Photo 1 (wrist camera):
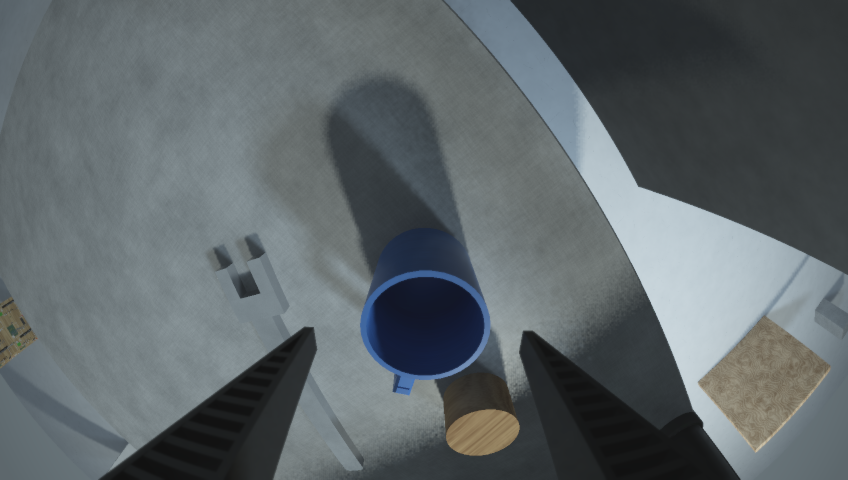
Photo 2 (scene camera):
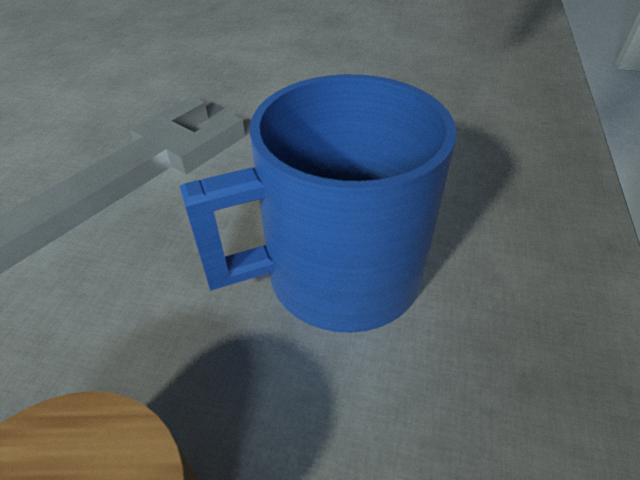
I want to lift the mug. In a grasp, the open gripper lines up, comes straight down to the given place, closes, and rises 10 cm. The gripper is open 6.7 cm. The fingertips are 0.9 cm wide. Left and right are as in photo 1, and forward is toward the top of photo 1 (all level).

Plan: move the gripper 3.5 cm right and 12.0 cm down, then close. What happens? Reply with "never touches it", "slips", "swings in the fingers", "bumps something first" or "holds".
bumps something first

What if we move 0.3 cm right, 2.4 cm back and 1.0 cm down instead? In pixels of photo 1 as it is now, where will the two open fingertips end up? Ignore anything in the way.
[339, 376] and [514, 377]

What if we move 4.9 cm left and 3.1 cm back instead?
[219, 390] and [378, 411]

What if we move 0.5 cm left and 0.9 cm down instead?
[310, 324] and [502, 328]

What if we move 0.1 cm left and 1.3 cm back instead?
[319, 368] and [514, 372]

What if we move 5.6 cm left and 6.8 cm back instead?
[231, 444] and [368, 465]

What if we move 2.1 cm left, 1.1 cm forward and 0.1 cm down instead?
[254, 305] and [460, 313]

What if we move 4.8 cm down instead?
[344, 279] and [493, 281]

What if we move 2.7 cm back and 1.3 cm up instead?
[319, 421] and [517, 424]
